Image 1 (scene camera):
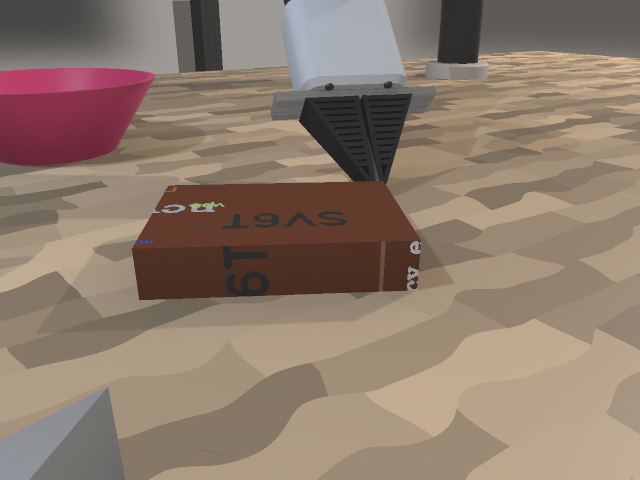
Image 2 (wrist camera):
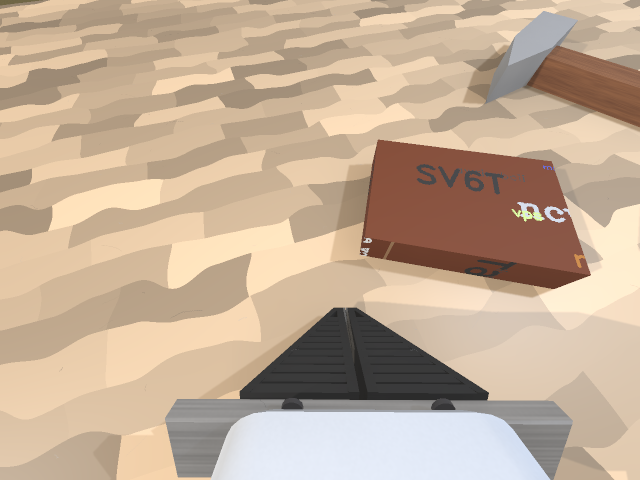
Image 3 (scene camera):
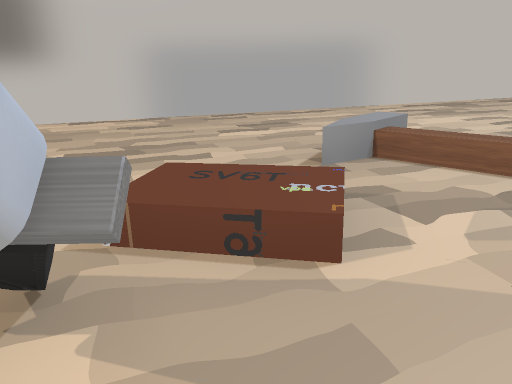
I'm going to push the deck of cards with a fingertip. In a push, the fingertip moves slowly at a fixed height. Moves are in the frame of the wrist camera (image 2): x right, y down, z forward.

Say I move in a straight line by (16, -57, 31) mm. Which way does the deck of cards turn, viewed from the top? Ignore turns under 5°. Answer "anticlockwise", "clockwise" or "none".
clockwise

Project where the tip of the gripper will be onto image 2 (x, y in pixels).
(367, 202)

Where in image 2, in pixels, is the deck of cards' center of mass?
(457, 207)

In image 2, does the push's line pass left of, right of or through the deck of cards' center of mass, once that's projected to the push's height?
Left of it

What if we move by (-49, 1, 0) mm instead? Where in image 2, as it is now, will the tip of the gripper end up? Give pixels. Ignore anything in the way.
(238, 320)

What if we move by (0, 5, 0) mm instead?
(344, 328)
